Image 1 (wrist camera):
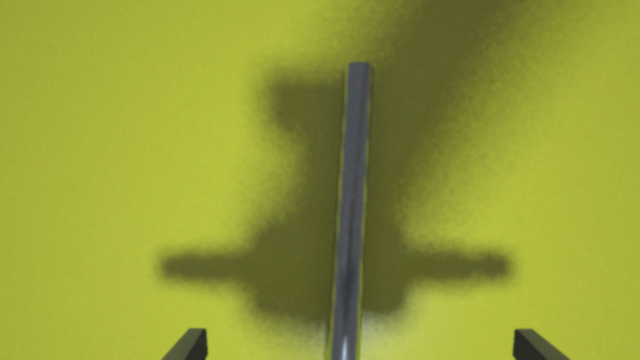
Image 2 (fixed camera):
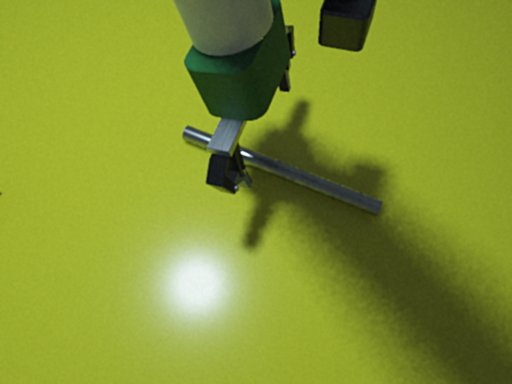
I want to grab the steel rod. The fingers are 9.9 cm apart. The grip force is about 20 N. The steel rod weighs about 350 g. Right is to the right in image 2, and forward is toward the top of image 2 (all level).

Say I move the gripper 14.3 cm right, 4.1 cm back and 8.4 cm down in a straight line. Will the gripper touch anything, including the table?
Yes
